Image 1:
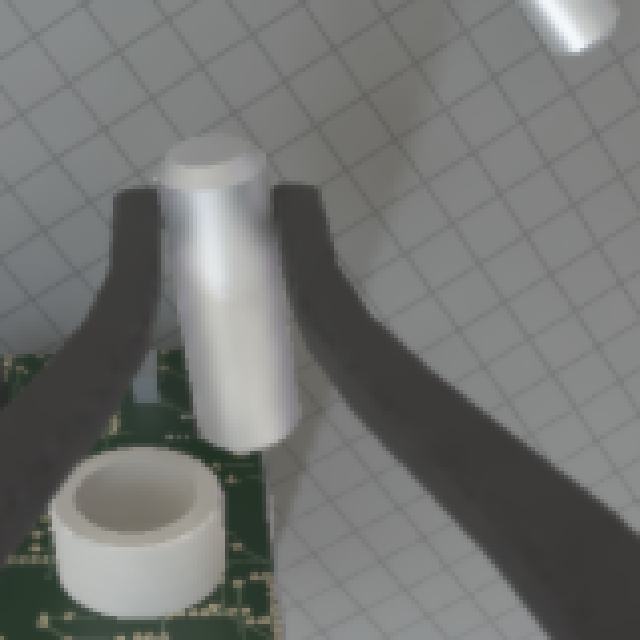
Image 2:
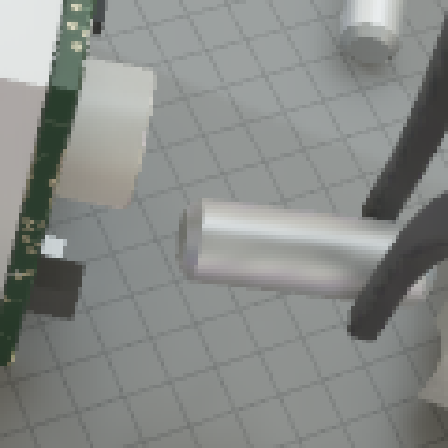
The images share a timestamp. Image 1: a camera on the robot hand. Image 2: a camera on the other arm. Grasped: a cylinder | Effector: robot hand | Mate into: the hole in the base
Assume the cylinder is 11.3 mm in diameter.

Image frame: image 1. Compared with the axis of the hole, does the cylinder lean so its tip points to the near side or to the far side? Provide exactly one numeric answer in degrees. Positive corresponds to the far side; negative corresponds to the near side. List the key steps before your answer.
Tip at (250, 431)
30 mm back along its center line: (214, 190)
If it were straight, that would be at (240, 187)
The difference has a component of 0.4 px to the near side
At about 4.27 px/mm, that's 0.4 / 4.27 = 0.1 mm
Its tail end leans asin(0.1 / 30) = 0° that way
=> 0
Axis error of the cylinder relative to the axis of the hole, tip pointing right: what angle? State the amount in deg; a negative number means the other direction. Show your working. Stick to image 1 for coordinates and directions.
Tip at (250, 431)
30 mm back along its center line: (214, 190)
If it were straight, that would be at (240, 187)
The difference has a component of 26.8 px left
At about 9.95 px/mm, that's 26.8 / 9.95 = 2.7 mm
Its tail end leans asin(2.7 / 30) = 5° that way, so its tip points right
=> 5
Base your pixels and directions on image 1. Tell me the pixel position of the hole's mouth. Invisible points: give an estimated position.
(135, 494)
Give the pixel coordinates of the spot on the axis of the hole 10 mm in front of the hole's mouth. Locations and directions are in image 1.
(129, 423)
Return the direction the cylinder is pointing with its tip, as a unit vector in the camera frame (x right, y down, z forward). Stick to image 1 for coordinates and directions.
[0.14, 0.95, 0.29]
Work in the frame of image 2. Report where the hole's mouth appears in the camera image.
(140, 140)
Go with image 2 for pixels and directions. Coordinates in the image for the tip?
(181, 237)
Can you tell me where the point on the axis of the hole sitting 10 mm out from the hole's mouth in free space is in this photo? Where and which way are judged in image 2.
(211, 155)
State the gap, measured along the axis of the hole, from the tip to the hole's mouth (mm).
7.5
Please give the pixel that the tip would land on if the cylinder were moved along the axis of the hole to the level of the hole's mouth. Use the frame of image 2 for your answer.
(126, 226)
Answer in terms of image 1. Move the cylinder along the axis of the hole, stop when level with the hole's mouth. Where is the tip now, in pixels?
(252, 484)
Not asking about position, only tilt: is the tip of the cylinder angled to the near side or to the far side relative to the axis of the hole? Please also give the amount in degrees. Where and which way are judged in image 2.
2° to the near side
